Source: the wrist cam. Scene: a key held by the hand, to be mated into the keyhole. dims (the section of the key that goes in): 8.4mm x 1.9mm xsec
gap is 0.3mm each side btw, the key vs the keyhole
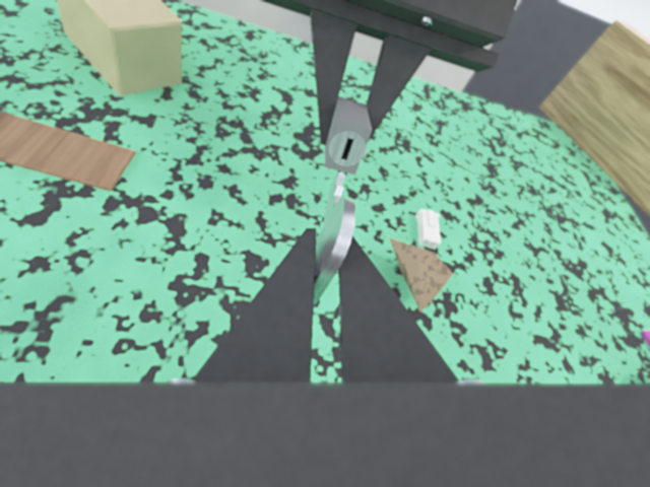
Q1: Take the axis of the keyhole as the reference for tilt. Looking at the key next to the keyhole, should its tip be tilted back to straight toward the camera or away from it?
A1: Its tip should be tilted back toward the camera.
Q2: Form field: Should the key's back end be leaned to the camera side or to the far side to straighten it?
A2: The back end should be leaned 1.7° to the far side.
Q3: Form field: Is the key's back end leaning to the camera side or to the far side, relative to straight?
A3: The back end leans 1.7° to the camera side.
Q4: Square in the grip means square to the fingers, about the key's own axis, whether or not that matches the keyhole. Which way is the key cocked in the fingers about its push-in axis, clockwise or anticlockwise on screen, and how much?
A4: clockwise, 24.1°
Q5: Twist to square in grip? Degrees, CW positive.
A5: -24.1°
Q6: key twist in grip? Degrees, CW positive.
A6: +24.1°
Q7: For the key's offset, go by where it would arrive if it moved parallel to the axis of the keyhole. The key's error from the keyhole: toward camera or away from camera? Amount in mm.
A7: Toward camera, 2.3 mm.
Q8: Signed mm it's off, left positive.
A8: 4.0 mm
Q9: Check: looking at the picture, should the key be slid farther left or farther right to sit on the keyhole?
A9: Farther right
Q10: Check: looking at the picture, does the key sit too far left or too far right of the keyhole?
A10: Too far left
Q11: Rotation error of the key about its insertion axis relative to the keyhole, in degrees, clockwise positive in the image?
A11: +8.5
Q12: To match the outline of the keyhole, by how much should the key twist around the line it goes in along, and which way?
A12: Anticlockwise, 8.5°.
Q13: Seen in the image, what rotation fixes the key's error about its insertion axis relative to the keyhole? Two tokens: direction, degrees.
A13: anticlockwise 8.5
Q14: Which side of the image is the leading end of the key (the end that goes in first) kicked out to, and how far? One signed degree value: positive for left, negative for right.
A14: -4.8°
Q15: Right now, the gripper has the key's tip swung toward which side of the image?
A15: Right
